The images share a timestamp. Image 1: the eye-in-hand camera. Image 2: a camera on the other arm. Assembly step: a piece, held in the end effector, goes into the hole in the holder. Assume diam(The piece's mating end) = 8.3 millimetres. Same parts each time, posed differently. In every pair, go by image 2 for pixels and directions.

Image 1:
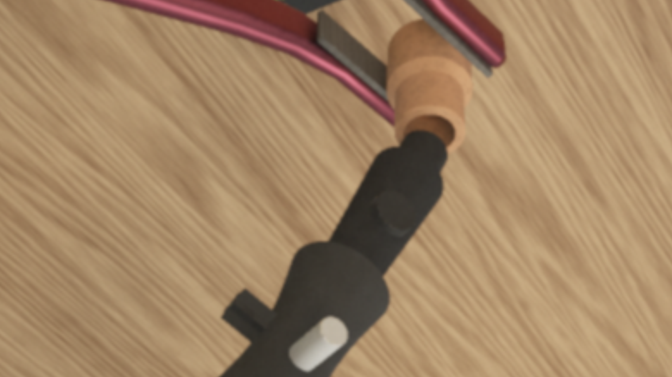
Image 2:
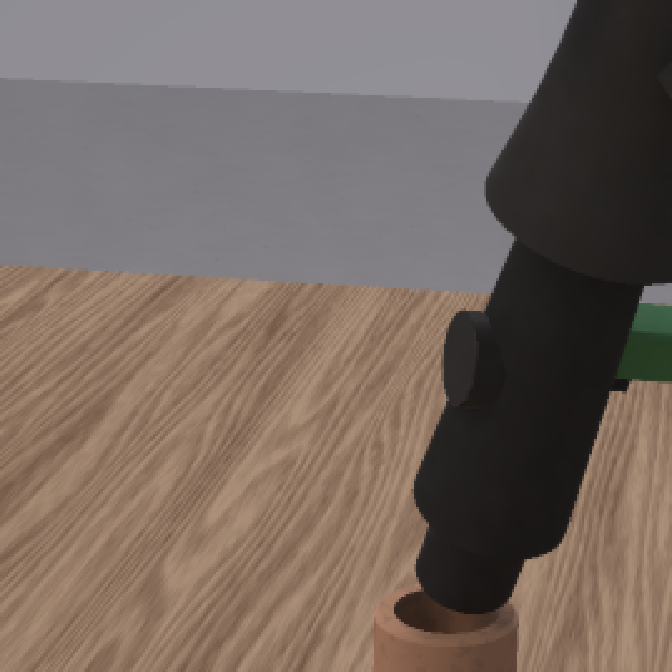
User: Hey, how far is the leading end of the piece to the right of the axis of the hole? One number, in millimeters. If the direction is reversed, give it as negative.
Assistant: +1.3

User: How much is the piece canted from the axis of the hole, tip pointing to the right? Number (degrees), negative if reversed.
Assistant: -13

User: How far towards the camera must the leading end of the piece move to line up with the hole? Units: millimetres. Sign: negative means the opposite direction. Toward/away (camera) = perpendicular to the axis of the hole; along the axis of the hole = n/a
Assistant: +0.6

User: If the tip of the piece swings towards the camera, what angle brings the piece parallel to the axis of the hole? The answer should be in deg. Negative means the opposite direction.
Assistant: +18
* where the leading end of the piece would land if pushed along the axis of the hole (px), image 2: (461, 607)
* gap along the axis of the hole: 2.5 mm

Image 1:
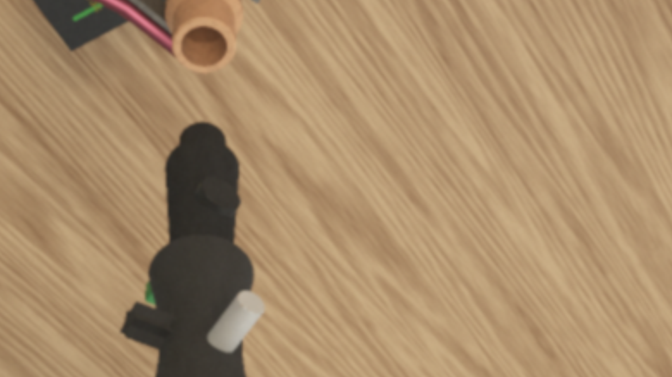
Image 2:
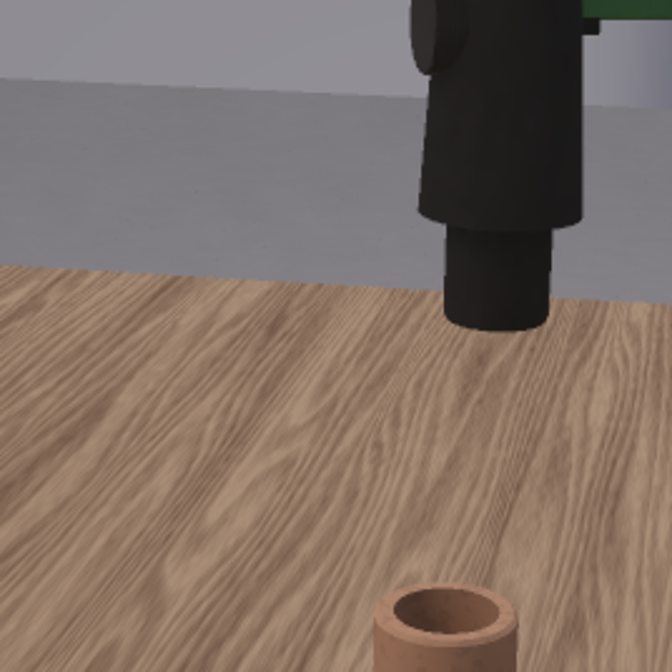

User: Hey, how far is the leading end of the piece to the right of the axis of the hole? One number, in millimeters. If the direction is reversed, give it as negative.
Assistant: +3.0

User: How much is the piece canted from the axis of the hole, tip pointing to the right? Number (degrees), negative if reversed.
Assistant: 0

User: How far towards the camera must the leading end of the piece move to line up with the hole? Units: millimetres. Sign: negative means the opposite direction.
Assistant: +2.9

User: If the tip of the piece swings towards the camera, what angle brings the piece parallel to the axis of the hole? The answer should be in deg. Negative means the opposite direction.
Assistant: 0
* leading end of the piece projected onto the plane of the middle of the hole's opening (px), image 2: (483, 597)
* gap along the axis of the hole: 24.4 mm

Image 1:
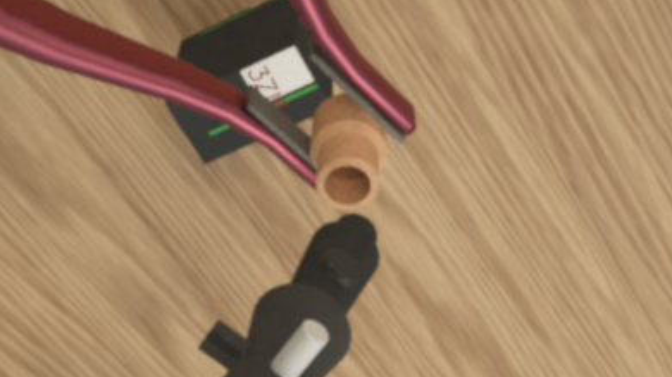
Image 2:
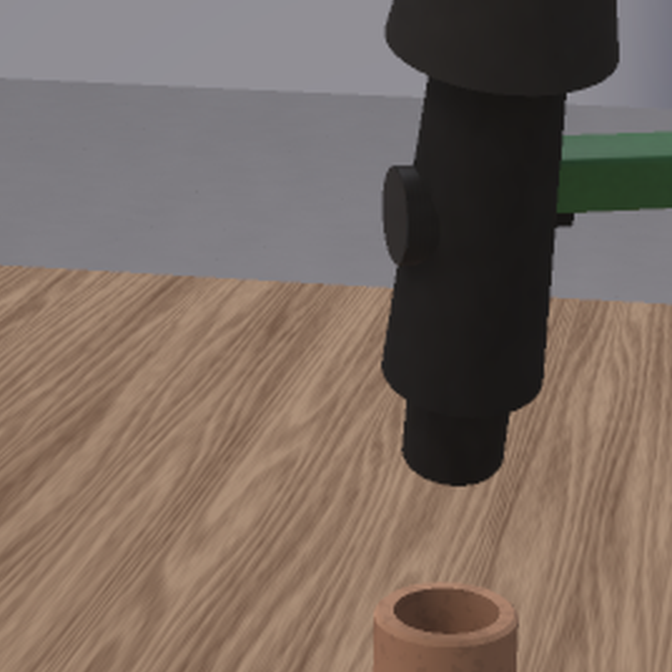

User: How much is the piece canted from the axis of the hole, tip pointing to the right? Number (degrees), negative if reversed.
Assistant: -4

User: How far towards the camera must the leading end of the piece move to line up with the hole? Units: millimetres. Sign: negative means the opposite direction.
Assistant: +2.7

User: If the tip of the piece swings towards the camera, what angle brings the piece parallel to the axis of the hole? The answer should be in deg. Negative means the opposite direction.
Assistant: +16
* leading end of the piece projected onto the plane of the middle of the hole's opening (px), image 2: (447, 596)
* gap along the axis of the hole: 12.6 mm

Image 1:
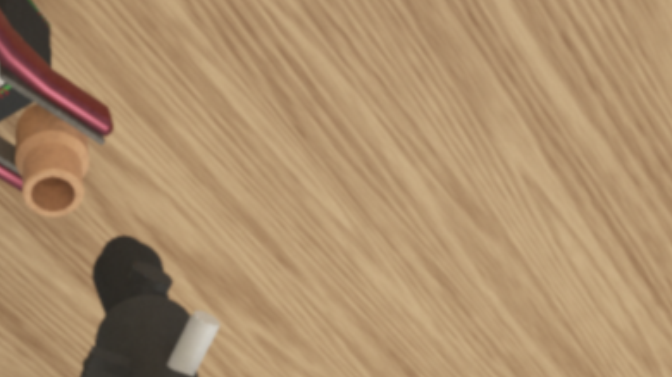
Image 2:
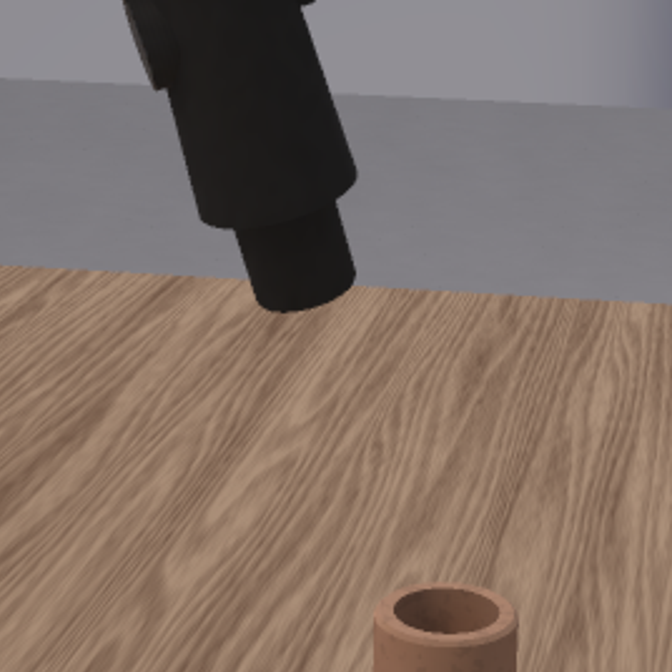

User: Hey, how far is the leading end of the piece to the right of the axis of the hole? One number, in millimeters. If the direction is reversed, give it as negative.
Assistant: -11.9

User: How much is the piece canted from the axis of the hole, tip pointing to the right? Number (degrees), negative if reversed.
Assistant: +15

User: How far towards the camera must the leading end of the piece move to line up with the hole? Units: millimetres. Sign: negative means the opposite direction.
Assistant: +6.5

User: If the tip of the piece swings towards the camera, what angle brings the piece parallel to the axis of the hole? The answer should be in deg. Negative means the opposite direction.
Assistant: +9
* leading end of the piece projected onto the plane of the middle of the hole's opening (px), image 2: (305, 575)
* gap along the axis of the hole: 25.2 mm

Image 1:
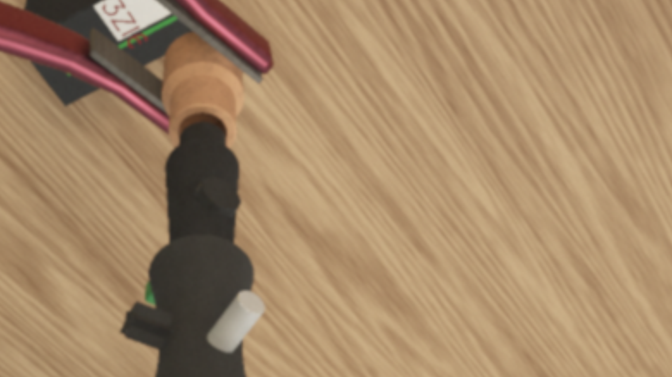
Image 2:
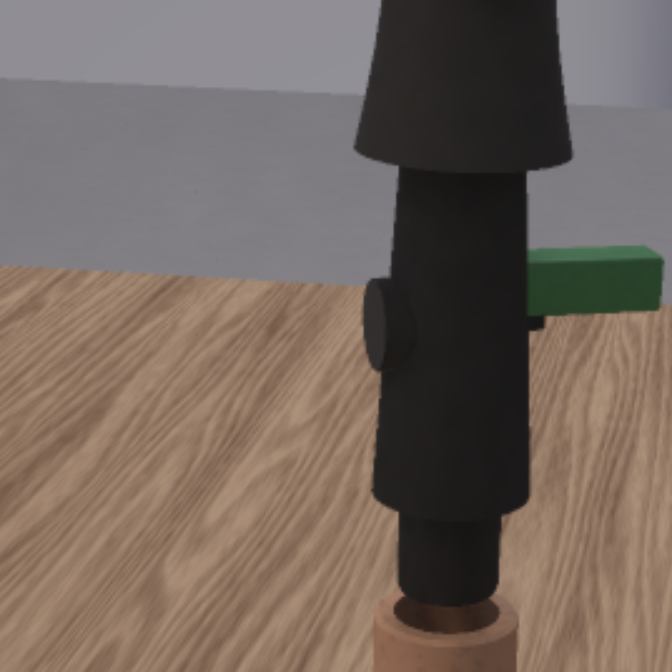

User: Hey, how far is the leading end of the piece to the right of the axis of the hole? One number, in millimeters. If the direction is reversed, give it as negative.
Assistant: 0.0

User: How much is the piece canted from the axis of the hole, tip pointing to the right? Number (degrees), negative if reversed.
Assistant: 0

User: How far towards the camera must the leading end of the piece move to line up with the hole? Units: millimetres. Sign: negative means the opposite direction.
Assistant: 0.0

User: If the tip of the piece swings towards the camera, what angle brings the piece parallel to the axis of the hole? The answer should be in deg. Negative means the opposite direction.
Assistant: 0
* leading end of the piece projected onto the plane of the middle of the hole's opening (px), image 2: (446, 610)
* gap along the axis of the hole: 2.2 mm

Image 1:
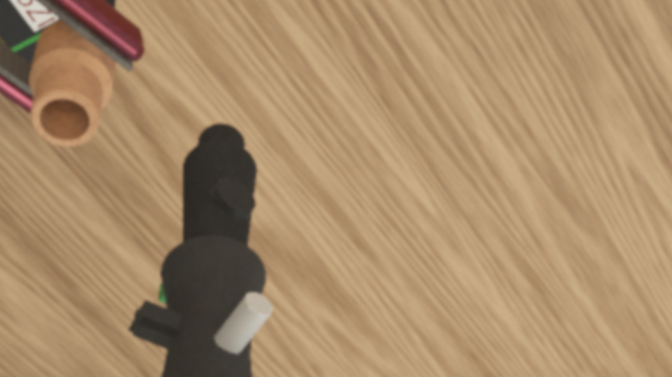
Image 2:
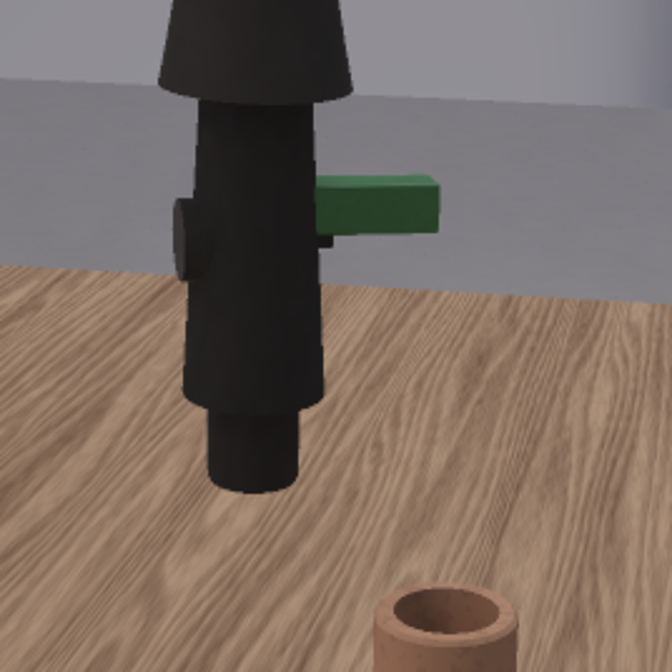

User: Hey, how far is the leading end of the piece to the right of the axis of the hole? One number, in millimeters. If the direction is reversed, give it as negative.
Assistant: -17.0

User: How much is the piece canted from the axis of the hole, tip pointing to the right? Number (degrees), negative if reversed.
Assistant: -1

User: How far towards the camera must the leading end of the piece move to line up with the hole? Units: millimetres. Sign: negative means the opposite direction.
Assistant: +21.9

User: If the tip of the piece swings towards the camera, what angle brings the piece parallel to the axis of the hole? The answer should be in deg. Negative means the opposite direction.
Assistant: +1
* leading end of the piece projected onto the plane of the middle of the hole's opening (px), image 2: (253, 507)
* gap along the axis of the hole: 3.1 mm
